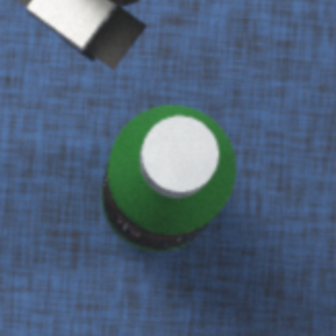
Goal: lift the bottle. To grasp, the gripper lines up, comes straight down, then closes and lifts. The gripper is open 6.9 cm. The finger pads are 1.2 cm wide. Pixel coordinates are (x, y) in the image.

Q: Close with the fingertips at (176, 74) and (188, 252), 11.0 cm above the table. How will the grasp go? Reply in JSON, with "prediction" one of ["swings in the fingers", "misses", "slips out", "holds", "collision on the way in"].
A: {"prediction": "holds"}
